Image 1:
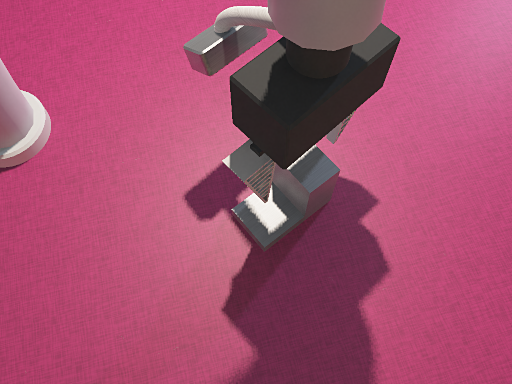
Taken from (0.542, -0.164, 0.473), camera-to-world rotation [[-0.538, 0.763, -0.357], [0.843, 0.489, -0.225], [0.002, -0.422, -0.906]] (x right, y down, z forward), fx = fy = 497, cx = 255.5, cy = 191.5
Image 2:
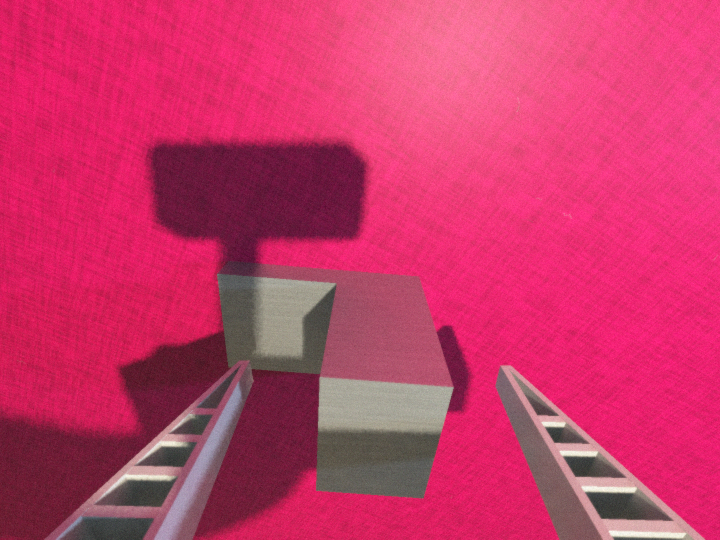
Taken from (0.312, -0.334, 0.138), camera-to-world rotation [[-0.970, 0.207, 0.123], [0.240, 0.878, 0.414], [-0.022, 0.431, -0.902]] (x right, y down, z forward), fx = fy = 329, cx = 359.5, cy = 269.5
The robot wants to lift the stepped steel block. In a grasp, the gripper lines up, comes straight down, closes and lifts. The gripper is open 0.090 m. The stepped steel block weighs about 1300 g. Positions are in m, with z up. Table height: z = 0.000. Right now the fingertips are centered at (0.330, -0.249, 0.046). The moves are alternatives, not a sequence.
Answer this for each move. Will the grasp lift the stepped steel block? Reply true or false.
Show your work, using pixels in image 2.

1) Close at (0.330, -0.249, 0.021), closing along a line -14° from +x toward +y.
Open fingertips: (270, 330) and (477, 334)
Their height above the table: 0.021 m
Way in: clear.
The fingers overlap it by 0.048 m from their tips.
Width at the pads: 0.038 m
Once gripped, the pads press on it head-on.
Weight: about 1300 g
Center of mass: (352, 356), 0.012 m horizontally from the middle of where it's gripped
The pads can hold that.
Answer: true

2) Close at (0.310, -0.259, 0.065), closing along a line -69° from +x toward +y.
Open fingertips: (342, 269) and (499, 466)
Their height above the table: 0.065 m
Way in: clear.
The fingers overlap it by 0.004 m from their tips.
They meet a corner or a slope.
That's too steep for friction to hold.
Answer: false
